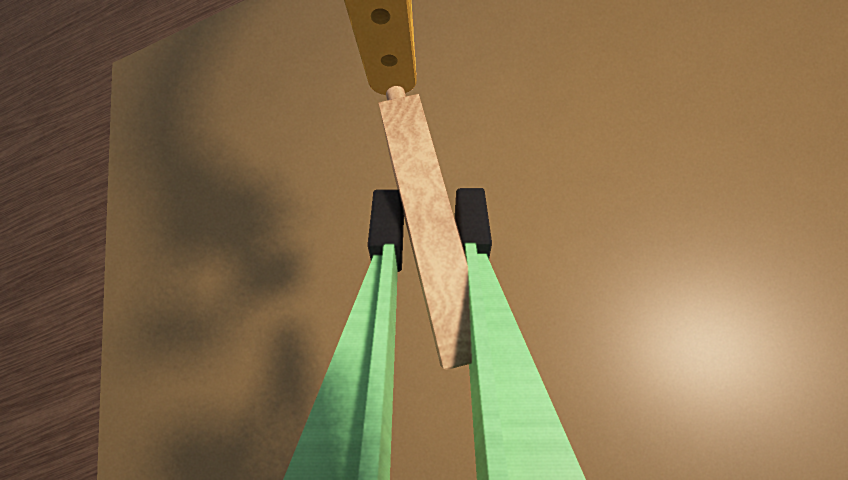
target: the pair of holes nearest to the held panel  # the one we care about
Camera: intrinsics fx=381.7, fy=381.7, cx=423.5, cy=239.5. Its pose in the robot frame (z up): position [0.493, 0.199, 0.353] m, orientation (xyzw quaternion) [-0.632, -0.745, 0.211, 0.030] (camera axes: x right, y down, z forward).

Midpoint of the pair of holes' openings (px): (385, 40)
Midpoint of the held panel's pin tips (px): (397, 110)
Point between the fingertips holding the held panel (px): (429, 203)
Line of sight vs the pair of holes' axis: 48°
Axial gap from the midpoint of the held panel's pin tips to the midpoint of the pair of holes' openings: 20.4 mm
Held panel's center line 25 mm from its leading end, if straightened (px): (401, 188)
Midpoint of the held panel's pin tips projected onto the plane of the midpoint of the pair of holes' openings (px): (394, 52)
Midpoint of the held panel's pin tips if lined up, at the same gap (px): (387, 100)
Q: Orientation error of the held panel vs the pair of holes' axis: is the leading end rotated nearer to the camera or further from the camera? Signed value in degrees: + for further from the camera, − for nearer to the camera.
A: 4
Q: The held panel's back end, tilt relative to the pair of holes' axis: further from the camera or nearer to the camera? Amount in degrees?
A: 4° nearer
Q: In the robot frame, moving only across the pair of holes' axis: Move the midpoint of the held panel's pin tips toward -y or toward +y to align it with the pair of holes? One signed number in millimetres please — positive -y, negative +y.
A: 0.9
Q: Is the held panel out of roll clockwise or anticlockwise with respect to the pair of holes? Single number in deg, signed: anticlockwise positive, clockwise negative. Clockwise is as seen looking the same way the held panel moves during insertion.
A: -2
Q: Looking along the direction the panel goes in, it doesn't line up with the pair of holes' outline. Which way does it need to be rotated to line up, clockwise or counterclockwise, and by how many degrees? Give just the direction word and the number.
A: counterclockwise 2
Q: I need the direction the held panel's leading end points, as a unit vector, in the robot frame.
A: [-0.91, -0.41, 0.12]
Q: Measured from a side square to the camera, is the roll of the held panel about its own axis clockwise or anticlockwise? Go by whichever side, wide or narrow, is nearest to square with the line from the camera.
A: Clockwise
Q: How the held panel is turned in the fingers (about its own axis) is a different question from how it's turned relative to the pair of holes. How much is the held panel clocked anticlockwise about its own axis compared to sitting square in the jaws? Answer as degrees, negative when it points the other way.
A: 0
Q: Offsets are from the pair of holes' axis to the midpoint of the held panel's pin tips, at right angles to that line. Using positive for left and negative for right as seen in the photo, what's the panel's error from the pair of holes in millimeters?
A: -2.6 mm
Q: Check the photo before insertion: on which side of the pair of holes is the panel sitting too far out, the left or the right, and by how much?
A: The right, 2.6 mm
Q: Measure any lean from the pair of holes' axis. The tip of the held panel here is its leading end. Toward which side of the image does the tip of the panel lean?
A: Left
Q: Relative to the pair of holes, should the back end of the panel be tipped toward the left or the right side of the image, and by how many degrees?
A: Toward the left side, 10 degrees
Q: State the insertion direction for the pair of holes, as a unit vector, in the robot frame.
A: [-0.96, -0.23, 0.13]
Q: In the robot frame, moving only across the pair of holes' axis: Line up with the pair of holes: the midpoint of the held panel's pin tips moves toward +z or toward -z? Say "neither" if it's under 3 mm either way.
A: +z
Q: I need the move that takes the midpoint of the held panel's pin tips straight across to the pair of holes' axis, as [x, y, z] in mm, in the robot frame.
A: [1.0, -0.9, 5.7]
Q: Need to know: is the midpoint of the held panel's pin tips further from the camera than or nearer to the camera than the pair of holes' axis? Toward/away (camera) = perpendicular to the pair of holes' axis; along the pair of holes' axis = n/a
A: Further
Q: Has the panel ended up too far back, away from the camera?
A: Yes
